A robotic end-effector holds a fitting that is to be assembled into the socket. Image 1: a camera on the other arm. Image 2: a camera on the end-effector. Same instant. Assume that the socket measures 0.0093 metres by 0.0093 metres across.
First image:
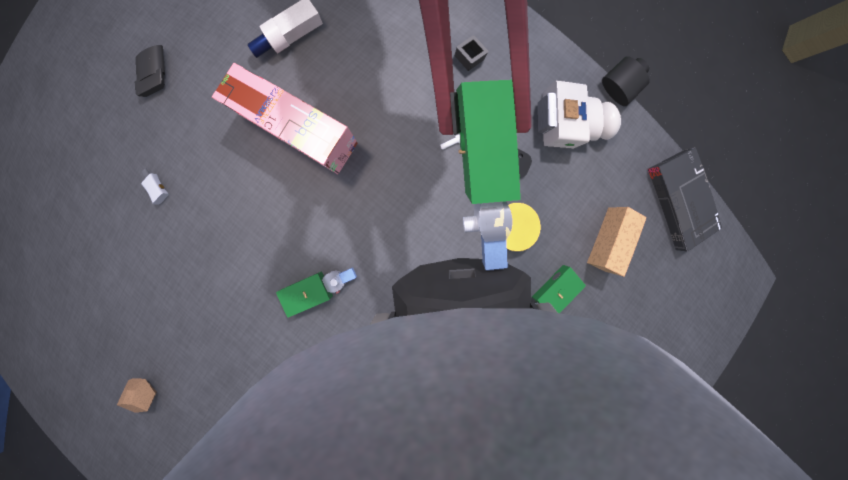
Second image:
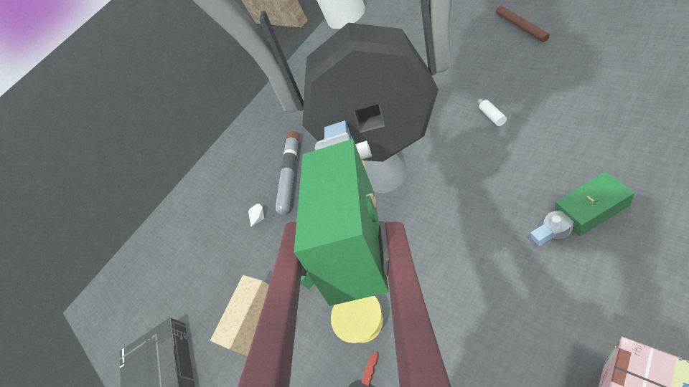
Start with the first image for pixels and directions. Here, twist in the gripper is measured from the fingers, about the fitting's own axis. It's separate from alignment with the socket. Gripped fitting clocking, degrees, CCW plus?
+19°
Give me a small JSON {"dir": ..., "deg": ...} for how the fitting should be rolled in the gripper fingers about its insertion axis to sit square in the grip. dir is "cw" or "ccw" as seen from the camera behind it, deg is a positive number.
{"dir": "cw", "deg": 19}
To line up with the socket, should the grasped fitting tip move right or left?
Left
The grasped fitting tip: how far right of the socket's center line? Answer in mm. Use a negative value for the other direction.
12.8
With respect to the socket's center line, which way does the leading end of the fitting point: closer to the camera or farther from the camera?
Farther
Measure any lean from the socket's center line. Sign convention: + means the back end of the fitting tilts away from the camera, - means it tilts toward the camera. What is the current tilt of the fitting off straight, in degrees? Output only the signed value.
-2
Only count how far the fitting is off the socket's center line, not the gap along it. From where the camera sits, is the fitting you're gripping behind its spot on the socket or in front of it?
Behind
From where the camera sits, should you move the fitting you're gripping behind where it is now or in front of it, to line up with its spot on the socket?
In front
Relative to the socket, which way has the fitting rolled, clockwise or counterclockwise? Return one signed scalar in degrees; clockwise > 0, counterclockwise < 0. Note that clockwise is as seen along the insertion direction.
-3
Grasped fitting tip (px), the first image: (494, 265)
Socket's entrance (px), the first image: (462, 273)
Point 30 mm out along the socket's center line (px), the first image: (457, 196)
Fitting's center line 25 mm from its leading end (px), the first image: (491, 202)
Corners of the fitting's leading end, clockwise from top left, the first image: (483, 263), (502, 261), (506, 267), (486, 270)
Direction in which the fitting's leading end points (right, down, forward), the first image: [0.10, 0.95, 0.28]
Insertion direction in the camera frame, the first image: [0.09, 0.96, 0.25]
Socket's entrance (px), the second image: (369, 118)
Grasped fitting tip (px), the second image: (338, 132)
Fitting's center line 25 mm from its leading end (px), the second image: (340, 170)
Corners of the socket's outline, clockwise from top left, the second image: (354, 111), (378, 105), (383, 125), (360, 131)
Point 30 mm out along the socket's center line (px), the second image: (376, 166)
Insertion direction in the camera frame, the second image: [-0.03, -0.67, 0.75]
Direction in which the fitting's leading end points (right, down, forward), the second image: [-0.03, -0.64, 0.76]
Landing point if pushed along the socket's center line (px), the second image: (338, 129)
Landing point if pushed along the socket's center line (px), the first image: (494, 270)
